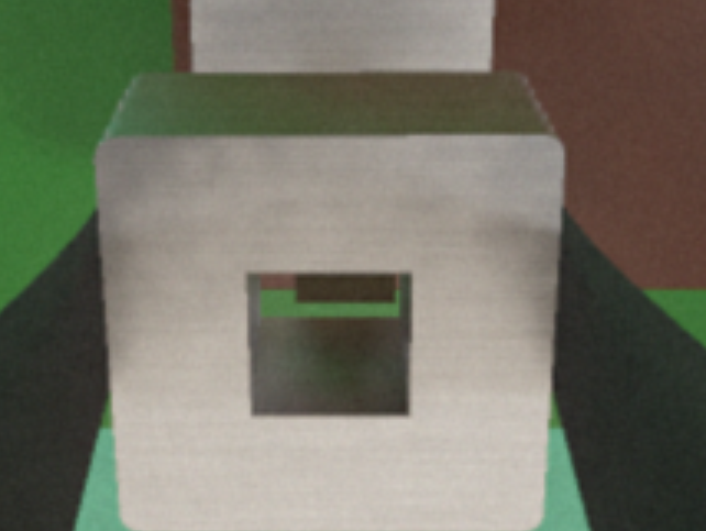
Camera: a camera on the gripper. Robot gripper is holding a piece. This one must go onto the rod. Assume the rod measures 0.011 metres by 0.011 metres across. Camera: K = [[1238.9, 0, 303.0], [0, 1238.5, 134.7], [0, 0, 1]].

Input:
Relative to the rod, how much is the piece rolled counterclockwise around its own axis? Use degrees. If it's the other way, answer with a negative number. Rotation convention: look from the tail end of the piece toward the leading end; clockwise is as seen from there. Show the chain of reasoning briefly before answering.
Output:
Across its leading end, its midline runs from [138, 255] to [520, 253]
Matched to the rod, that would run from [138, 255] to [520, 253]
So it's rolled about 0°
Answer: 0
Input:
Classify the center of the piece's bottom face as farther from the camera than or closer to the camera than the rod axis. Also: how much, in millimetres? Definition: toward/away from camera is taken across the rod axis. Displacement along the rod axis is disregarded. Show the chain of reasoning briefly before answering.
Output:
Leading end at [329, 254], rod at [345, 258]
Gap along the axis ≈ 1.1 mm
Pushed straight on, it lands at [329, 250]
Its miss has a component of 8.9 px closer to the camera
Scale that way ≈ 8.38 px/mm
Offset = 8.9 / 8.38 = 1.1 mm
Answer: 1.1 mm closer
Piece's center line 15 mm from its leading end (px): [329, 320]
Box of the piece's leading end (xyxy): [127, 69, 530, 419]
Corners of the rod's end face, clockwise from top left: [294, 212], [396, 212], [395, 304], [295, 304]
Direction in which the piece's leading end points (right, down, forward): [0.02, -0.33, 0.94]
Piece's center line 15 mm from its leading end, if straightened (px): [329, 320]
